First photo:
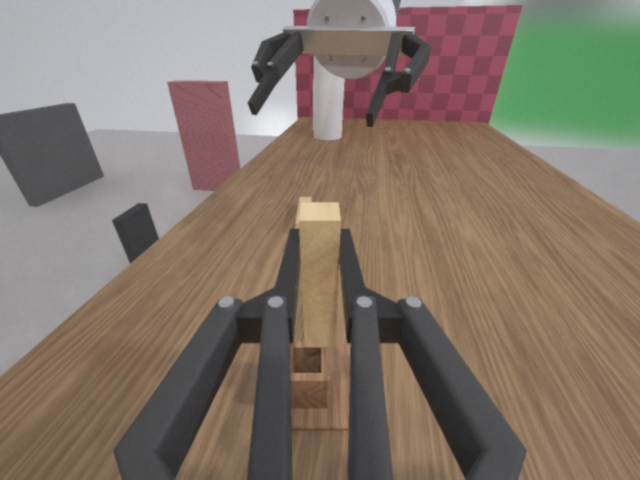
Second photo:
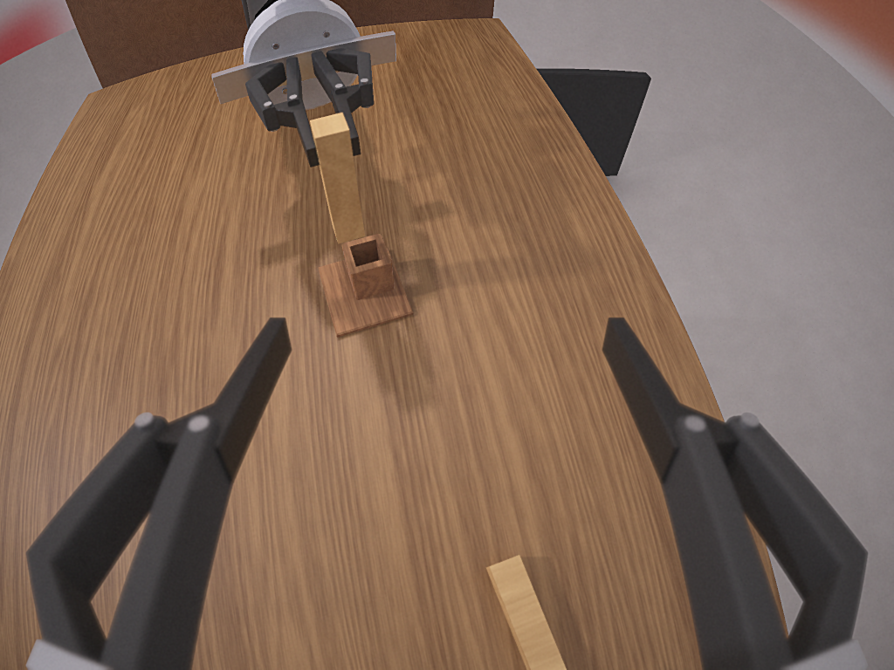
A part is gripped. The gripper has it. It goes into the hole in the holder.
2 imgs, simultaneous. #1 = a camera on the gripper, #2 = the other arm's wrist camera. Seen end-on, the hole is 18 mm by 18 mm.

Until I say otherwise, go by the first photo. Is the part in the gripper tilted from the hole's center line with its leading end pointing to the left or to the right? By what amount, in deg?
0°
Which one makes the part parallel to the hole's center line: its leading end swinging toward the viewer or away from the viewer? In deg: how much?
0°
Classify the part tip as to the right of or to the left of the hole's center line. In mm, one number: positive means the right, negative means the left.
8.2
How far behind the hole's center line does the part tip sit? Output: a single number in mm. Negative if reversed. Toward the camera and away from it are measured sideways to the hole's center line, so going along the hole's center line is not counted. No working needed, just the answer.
-1.2
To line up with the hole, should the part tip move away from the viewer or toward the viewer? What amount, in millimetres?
1.2 mm away
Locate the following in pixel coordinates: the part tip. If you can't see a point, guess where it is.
[320, 334]
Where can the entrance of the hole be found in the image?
[306, 359]
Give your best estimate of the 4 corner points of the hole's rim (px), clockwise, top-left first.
[293, 347], [321, 347], [321, 372], [290, 372]
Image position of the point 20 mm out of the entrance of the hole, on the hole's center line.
[306, 337]
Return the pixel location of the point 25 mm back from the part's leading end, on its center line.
[320, 302]
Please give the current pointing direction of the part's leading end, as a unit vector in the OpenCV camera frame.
[0.00, 0.85, 0.53]
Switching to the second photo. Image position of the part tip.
[348, 230]
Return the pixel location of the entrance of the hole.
[366, 252]
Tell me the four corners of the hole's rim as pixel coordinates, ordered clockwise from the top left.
[349, 246], [375, 239], [383, 259], [356, 266]
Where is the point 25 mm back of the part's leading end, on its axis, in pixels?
[342, 201]
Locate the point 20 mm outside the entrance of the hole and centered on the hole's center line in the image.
[362, 232]
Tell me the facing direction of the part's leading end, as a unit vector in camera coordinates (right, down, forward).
[-0.03, 0.50, 0.87]
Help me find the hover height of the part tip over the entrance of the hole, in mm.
24.0
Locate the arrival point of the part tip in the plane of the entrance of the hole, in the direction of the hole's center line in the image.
[353, 255]
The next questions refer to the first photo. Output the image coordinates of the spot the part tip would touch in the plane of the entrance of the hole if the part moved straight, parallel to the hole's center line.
[320, 360]
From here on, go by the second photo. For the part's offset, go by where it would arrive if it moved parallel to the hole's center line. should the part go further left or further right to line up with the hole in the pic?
further right
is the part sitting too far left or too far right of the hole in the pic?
too far left
